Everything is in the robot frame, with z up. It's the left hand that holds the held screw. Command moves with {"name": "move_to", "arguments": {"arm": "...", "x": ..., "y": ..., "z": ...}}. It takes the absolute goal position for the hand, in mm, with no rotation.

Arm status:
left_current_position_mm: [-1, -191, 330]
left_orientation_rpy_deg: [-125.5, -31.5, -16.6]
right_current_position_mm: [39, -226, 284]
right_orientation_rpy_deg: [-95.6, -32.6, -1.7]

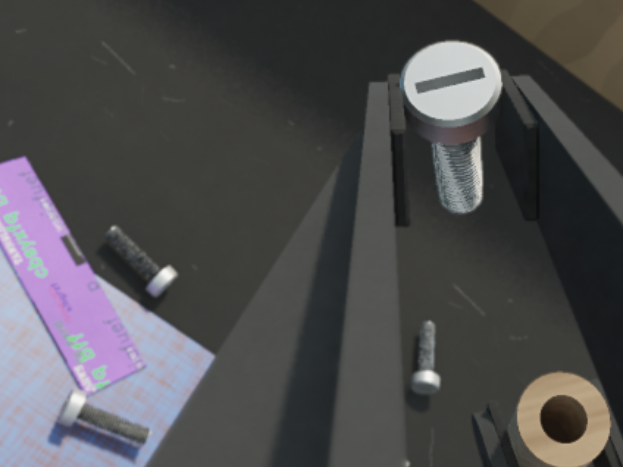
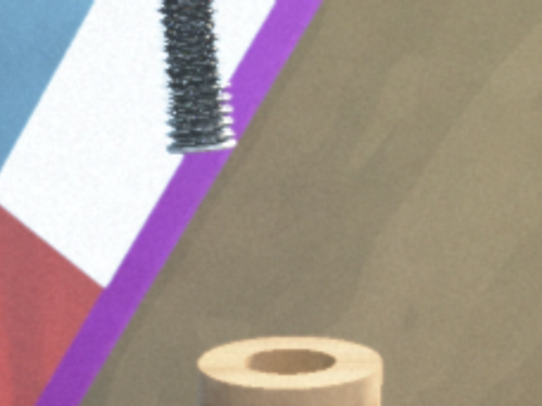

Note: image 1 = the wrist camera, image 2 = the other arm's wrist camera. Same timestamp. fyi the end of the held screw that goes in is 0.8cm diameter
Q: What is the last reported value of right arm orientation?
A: [-95.6, -32.6, -1.7]
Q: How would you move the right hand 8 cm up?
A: {"name": "move_to", "arguments": {"arm": "right", "x": 39, "y": -226, "z": 364}}
